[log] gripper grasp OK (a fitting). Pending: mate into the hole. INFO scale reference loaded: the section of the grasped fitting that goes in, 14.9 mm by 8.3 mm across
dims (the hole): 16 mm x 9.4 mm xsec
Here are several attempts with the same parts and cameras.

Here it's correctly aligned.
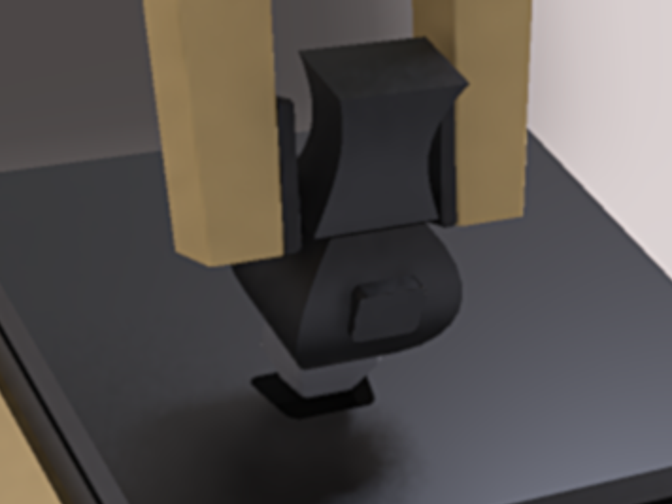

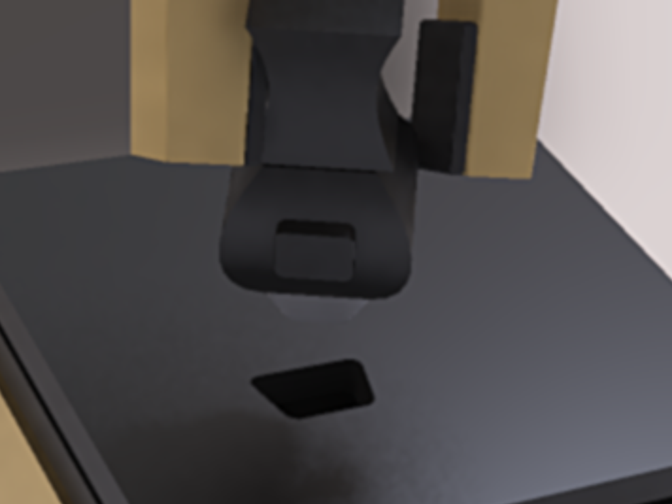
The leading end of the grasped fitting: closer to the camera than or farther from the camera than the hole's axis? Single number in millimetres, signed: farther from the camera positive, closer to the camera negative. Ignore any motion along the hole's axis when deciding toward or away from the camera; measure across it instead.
0.9
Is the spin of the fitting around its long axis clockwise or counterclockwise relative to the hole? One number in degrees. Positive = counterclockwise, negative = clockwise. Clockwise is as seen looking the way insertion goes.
-30
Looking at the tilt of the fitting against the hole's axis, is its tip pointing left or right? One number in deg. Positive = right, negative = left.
7
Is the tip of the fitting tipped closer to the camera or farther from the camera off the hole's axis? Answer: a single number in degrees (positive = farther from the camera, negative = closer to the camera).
9
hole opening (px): (318, 389)
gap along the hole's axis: 11.8 mm

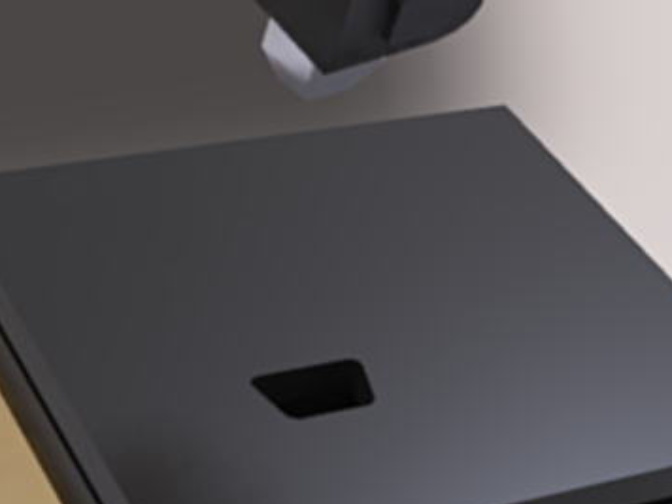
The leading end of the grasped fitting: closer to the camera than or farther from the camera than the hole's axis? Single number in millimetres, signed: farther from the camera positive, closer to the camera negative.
11.2
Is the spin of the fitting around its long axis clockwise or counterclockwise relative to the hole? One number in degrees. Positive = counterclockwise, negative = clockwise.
13
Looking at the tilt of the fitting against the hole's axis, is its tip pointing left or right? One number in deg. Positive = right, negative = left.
-7
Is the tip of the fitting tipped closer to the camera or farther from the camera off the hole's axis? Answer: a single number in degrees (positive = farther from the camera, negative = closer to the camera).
8
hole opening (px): (318, 389)
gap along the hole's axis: 37.0 mm

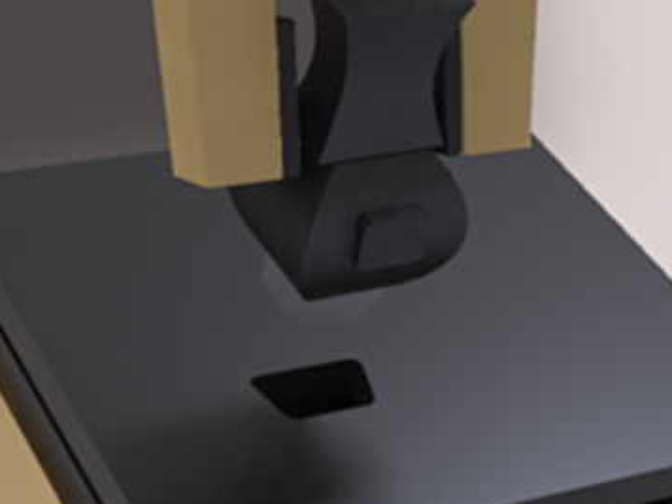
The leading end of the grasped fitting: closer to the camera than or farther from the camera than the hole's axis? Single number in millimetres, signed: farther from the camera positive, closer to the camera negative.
1.9
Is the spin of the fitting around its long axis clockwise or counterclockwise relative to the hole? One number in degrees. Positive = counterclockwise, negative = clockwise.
1
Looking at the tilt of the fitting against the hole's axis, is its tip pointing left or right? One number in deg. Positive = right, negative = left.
0
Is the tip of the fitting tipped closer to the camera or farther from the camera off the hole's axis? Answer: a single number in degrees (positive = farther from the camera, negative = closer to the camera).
0
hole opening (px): (318, 389)
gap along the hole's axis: 10.3 mm

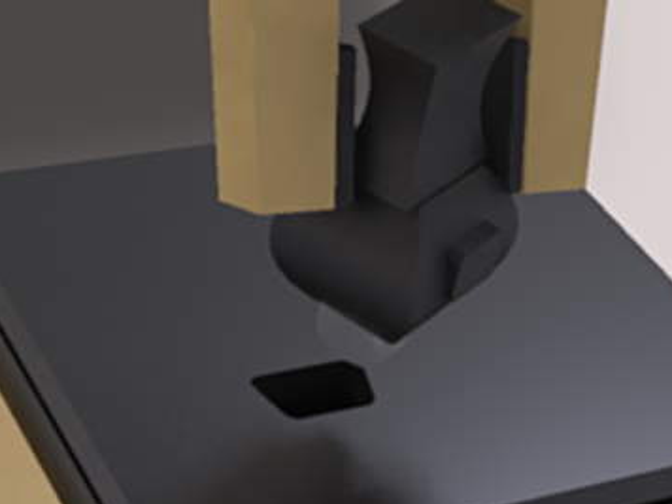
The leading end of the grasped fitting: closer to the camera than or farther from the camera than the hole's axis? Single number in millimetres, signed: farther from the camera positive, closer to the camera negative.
-3.5
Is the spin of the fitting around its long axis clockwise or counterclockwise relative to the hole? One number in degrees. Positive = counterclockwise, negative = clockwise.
26
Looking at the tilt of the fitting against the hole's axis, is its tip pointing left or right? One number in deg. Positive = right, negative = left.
0
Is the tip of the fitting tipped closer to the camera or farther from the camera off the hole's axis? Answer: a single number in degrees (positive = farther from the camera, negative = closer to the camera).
1
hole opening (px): (318, 389)
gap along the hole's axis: 10.8 mm

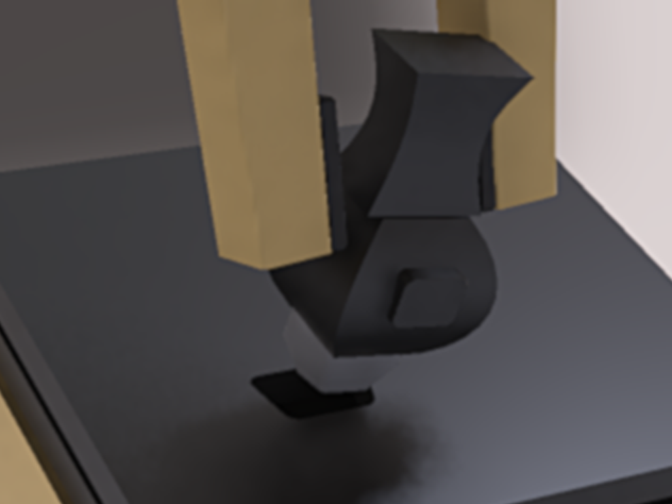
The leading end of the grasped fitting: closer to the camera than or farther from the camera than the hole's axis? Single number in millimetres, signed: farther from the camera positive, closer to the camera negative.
-0.9
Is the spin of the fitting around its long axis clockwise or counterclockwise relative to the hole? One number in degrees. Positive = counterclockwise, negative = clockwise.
2
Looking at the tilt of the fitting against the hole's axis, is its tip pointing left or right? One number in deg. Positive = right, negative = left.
-7
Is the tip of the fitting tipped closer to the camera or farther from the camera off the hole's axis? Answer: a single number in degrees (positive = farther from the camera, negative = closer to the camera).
-8
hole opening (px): (318, 389)
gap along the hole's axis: 3.0 mm

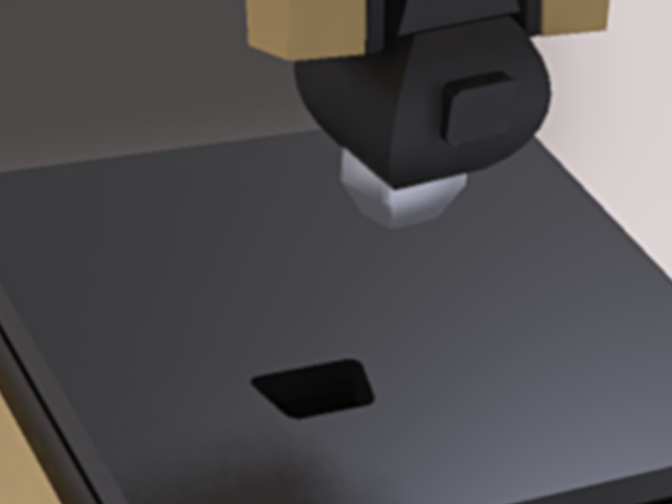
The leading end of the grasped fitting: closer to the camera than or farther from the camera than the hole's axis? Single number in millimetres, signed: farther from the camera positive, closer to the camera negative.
3.6
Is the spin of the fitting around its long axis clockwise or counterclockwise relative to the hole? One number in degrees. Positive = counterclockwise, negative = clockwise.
6
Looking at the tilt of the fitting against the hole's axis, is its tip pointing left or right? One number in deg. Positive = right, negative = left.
4
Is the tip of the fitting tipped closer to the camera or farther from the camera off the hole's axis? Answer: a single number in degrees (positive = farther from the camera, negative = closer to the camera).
-3
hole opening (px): (318, 389)
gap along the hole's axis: 26.1 mm

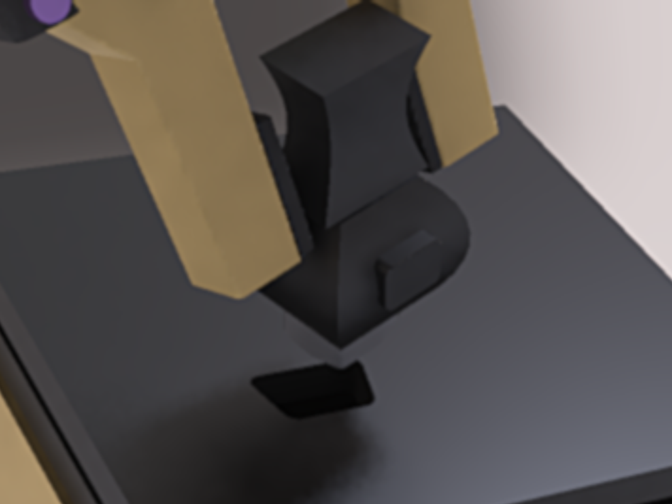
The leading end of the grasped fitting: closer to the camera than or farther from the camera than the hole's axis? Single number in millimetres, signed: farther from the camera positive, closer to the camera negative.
4.6
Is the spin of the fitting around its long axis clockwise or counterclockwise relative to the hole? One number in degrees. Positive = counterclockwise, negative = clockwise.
16
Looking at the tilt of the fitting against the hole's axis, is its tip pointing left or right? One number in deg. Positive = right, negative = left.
9
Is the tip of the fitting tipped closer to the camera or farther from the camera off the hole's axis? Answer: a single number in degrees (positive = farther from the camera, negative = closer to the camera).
6
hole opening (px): (318, 389)
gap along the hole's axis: 4.2 mm
